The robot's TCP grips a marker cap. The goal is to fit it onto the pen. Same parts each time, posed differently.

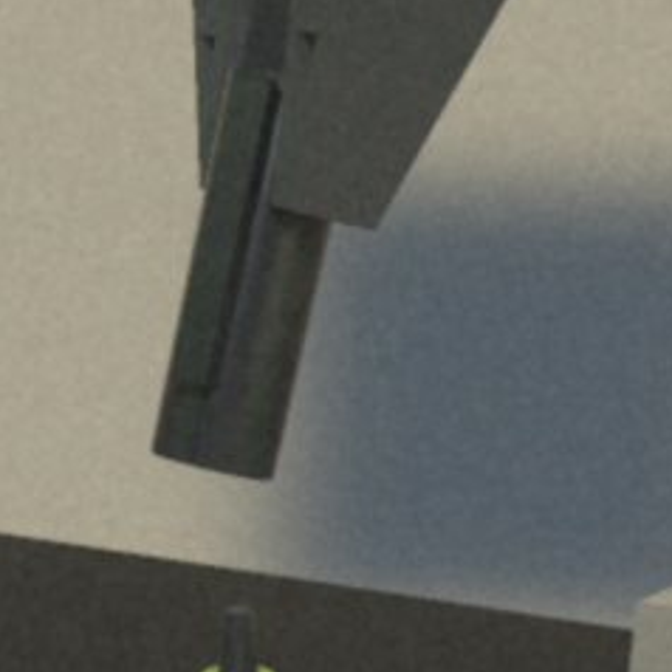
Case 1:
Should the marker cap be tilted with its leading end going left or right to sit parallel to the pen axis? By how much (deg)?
13° right
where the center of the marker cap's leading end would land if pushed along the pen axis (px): (211, 609)

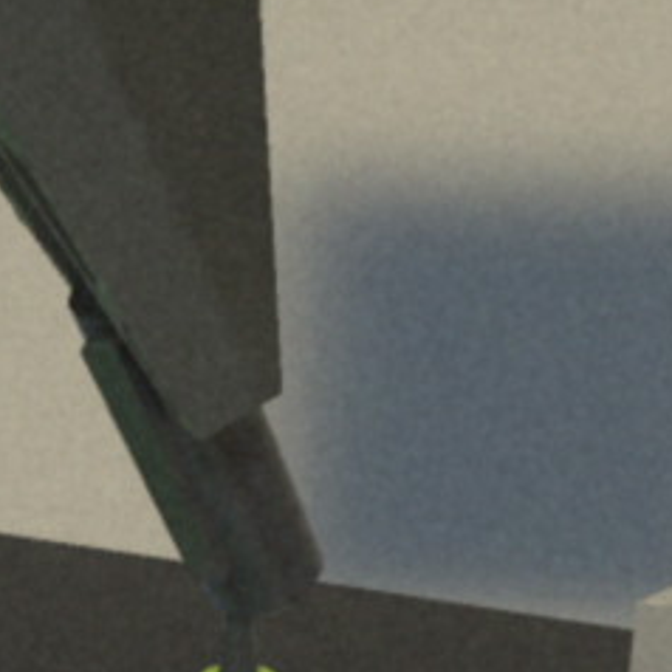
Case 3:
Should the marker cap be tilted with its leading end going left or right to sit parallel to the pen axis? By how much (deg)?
20° left
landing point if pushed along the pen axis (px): (266, 605)

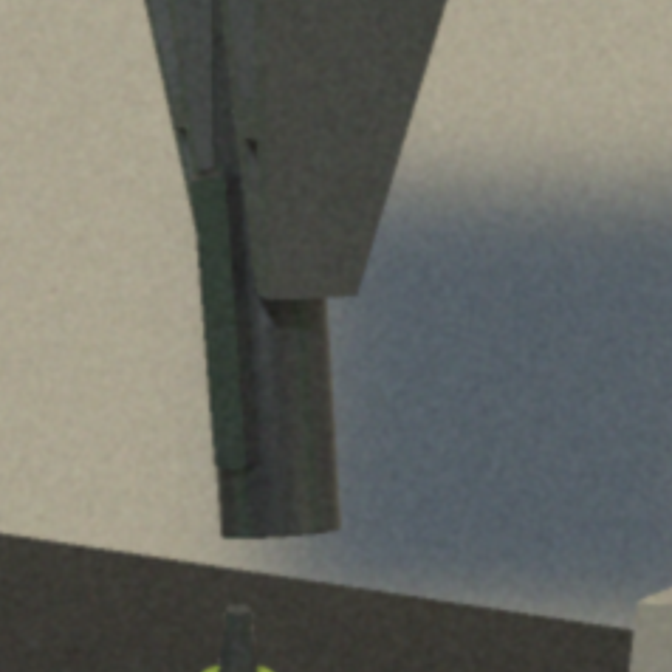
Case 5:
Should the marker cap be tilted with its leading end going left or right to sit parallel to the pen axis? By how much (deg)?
5° left
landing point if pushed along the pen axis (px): (280, 599)

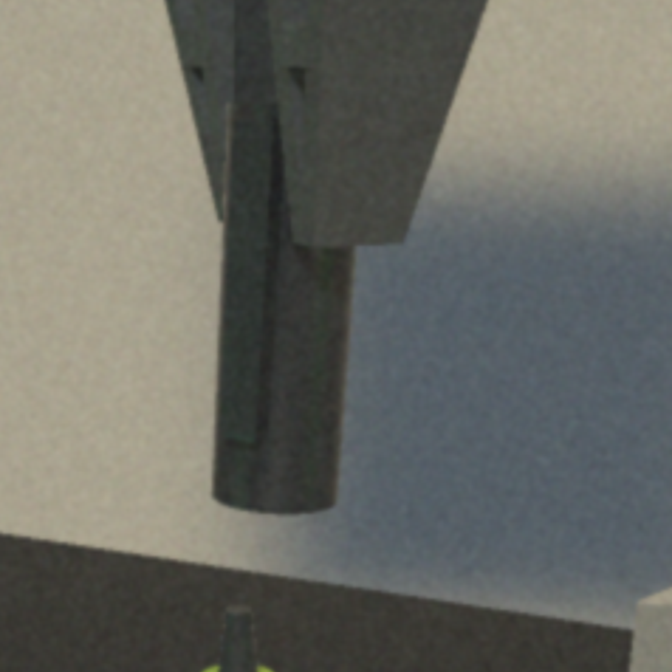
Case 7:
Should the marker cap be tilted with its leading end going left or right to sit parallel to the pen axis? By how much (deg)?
3° right
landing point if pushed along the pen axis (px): (272, 615)

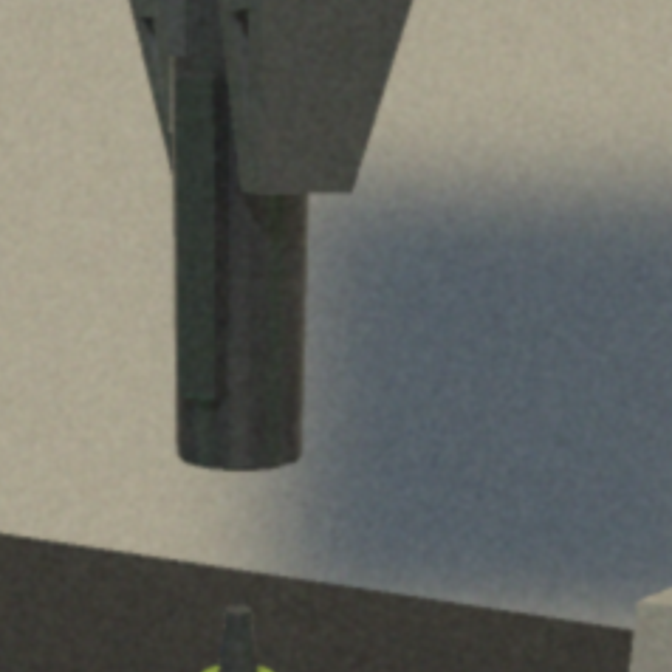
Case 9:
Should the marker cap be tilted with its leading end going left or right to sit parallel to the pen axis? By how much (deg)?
0°
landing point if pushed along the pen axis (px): (238, 609)

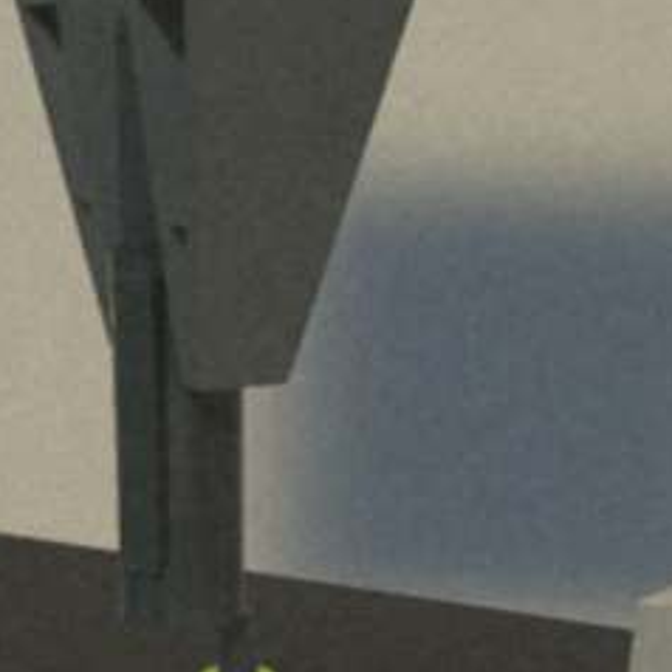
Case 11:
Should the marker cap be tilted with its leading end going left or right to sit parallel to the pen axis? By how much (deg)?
0°
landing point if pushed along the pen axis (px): (182, 616)

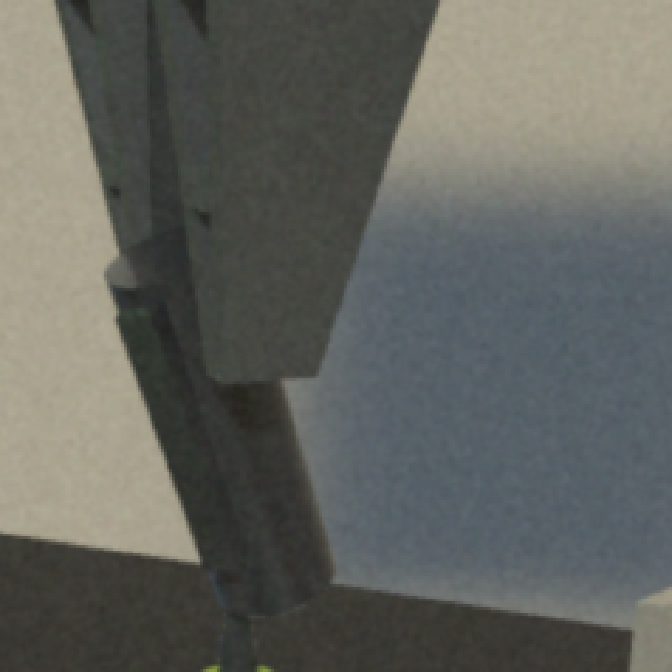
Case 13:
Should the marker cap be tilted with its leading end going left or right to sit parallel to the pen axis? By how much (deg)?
16° left
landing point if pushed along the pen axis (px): (276, 609)

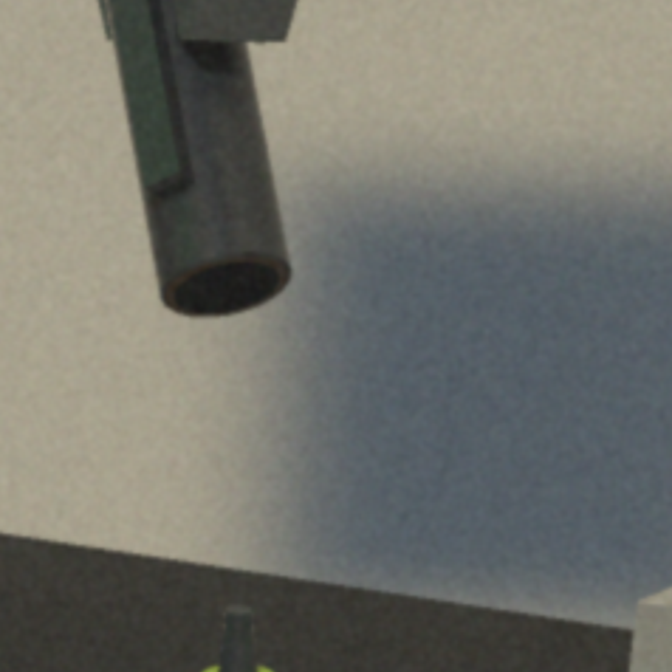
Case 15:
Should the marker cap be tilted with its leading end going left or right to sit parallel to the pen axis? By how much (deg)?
11° left
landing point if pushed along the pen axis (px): (226, 614)
